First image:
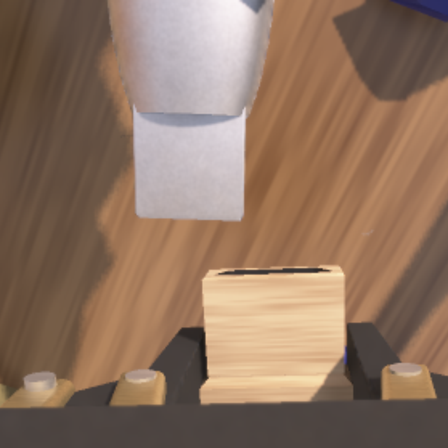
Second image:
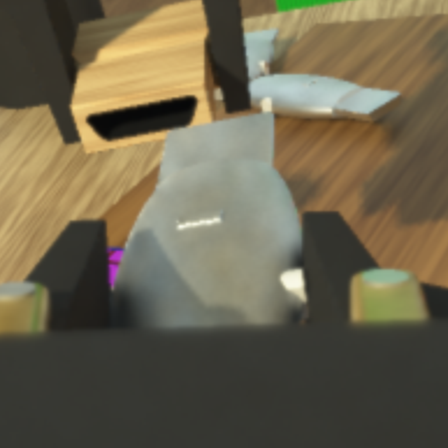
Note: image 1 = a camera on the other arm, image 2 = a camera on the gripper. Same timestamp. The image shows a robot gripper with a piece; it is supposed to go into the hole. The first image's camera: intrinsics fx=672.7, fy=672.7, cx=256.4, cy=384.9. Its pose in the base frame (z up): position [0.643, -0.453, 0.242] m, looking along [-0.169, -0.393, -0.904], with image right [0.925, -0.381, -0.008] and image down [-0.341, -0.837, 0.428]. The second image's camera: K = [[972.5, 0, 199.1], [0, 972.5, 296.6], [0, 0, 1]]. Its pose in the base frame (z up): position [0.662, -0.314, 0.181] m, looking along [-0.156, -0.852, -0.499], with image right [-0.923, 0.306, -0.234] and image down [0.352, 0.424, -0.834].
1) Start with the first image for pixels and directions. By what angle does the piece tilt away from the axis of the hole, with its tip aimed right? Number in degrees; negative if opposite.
-4
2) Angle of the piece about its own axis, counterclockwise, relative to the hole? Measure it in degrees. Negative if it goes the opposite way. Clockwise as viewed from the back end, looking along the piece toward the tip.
2
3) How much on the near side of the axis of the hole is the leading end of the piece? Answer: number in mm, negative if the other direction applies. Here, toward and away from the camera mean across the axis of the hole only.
-1.2
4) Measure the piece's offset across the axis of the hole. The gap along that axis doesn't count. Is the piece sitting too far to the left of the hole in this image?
Yes
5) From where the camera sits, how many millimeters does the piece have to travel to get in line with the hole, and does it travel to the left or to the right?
14.6 mm, to the right
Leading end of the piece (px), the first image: [190, 218]
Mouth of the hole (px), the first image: [273, 271]
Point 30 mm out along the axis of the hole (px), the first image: [267, 94]
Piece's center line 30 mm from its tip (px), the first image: [190, 32]
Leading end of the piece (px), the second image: [222, 130]
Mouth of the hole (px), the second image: [143, 119]
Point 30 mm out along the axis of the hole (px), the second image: [135, 208]
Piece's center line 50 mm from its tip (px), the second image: [203, 314]
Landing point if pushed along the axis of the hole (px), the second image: [221, 104]
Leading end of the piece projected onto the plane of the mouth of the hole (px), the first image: [194, 273]
